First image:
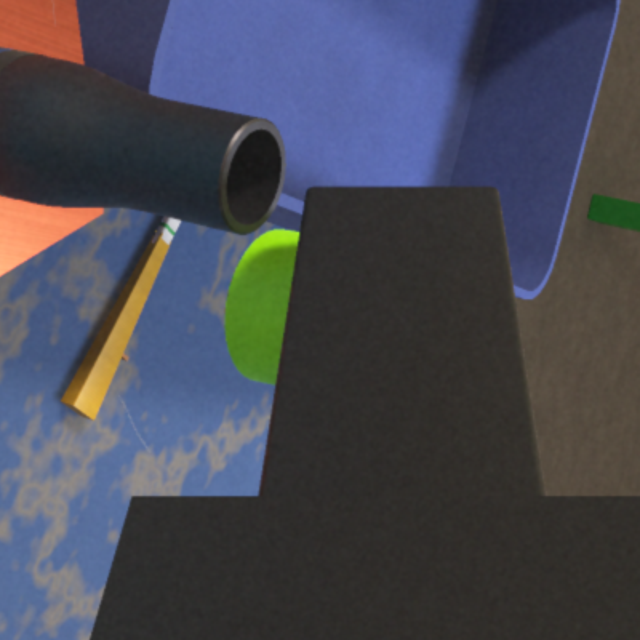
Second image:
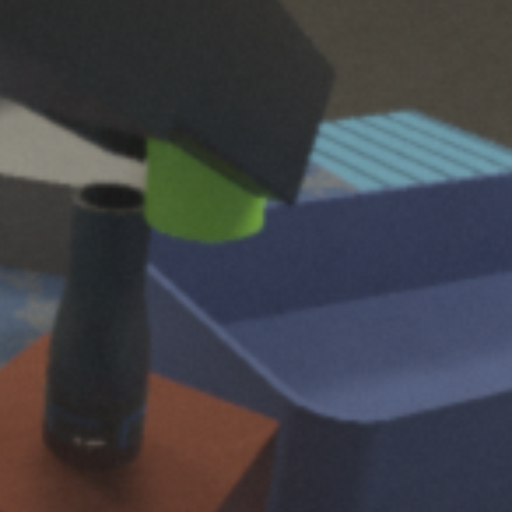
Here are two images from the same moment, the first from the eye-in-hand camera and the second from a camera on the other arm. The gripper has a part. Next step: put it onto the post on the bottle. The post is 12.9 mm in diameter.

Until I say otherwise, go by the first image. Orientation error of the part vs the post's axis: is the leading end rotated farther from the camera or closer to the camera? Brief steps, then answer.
If it were straight, the part would be seen about 59° from end-on
It's seen about 57° from end-on
Its back end leans 59 - 57 = 2° closer to the camera, so its leading end points farther from the camera
So: Farther
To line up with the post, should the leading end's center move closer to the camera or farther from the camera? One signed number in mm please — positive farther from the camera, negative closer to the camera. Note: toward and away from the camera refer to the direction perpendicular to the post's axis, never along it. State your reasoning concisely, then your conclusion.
The first image: leading end at x=268, y=305, post at x=254, y=177
The second image: leading end at x=203, y=219, post at x=113, y=196
Let g be the gap along the axis, d the offset away from the first image's camera, and s the offset downward in the first image
s ≈ 13.4 mm
In the first image it looks 4.5 mm out along the axis: 0.85 g + 0.53 d - 0.03 s = 4.5
In the second image it looks 13.7 mm across the axis (right is positive): 0.85 d + 0.53 s = 13.7
Solving: g = 0.9 mm, d = 7.8 mm
So: -7.8
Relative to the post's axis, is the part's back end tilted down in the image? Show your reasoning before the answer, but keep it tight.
Leading end at x=268, y=305
10 mm back along its center line: x=343, y=319
If it were straight, that would be at x=344, y=325
The difference has a component of 6.1 px up in the image
At about 9.11 px/mm, that's 6.1 / 9.11 = 0.7 mm
Its back end leans asin(0.7 / 10) = 4° that way, so its leading end points down in the image
So: No
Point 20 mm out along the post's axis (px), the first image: x=417, y=213
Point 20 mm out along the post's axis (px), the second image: x=123, y=74
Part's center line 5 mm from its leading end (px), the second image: x=204, y=187
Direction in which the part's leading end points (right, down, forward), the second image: [0.01, 0.96, 0.28]
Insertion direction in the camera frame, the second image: [-0.05, 0.94, 0.33]
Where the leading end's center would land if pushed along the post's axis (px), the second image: x=203, y=224
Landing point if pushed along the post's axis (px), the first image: x=262, y=303
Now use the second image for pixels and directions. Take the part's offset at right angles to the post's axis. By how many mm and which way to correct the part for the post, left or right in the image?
14.0 mm left
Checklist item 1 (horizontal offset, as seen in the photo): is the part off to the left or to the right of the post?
Right
